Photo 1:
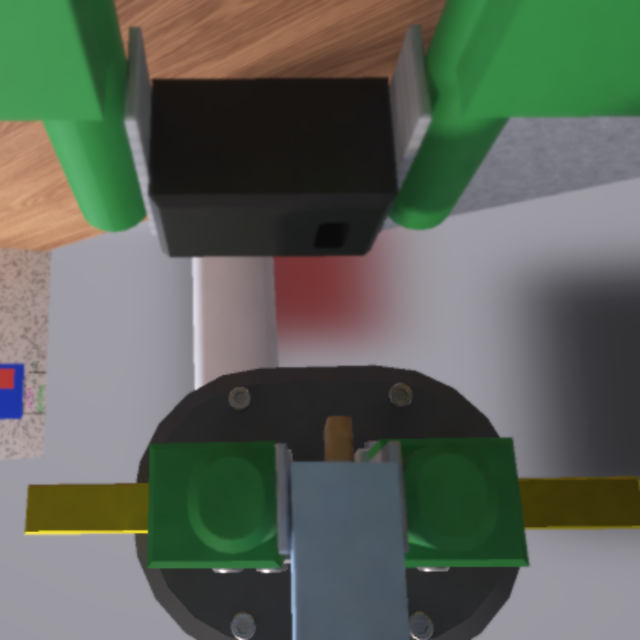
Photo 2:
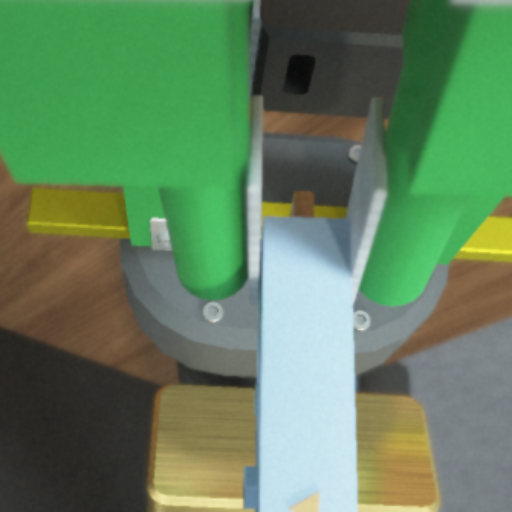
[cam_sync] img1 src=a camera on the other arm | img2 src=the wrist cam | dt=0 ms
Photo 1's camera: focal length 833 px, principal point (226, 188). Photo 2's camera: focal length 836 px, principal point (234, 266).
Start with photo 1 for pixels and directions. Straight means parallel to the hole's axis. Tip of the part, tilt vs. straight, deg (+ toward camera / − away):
-3.3°

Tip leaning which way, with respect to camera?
Away from the camera.

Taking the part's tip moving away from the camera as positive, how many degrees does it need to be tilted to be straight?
-3.3°

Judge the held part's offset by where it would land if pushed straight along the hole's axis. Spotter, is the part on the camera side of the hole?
No

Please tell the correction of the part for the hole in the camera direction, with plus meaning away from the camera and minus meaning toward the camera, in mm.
-2 mm

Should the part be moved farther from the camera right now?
No
